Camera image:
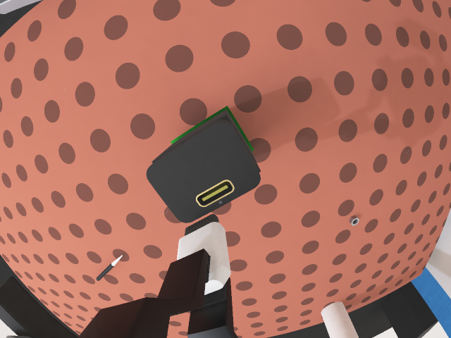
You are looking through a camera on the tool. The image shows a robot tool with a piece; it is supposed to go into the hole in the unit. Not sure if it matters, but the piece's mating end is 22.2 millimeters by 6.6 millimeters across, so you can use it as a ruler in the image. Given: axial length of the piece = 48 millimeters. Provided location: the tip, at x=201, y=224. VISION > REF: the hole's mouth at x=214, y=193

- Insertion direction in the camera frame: [0.01, -0.31, 0.95]
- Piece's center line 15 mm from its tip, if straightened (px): x=198, y=238
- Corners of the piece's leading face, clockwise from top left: x=183, y=228, x=213, y=212, x=219, y=219, x=190, y=235
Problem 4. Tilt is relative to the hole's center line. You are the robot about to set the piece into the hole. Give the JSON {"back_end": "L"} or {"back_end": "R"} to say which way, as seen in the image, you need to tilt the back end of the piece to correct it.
{"back_end": "L"}
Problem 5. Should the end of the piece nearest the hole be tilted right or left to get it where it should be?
right
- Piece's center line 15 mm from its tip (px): x=201, y=241
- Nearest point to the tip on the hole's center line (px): x=214, y=199
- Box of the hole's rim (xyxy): [195, 179, 234, 207]
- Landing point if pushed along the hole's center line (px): x=202, y=218
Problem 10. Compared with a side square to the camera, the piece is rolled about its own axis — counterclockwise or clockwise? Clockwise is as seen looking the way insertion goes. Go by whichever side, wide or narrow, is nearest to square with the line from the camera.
Counterclockwise
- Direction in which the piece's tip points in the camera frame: [-0.09, -0.41, 0.91]
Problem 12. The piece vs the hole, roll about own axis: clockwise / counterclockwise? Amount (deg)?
0.0 degrees
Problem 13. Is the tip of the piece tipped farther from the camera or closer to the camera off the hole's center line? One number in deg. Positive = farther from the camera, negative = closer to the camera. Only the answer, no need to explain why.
-5.0
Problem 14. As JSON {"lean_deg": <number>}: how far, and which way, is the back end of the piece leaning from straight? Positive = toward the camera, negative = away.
{"lean_deg": -5.0}
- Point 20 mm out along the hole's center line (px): x=212, y=209
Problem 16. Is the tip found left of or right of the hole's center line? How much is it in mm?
Left, 4.8 mm
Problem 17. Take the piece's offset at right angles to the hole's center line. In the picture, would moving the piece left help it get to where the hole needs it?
No
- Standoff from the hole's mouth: 7.1 mm
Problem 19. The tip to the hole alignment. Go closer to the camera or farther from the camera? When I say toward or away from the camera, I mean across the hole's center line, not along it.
Closer
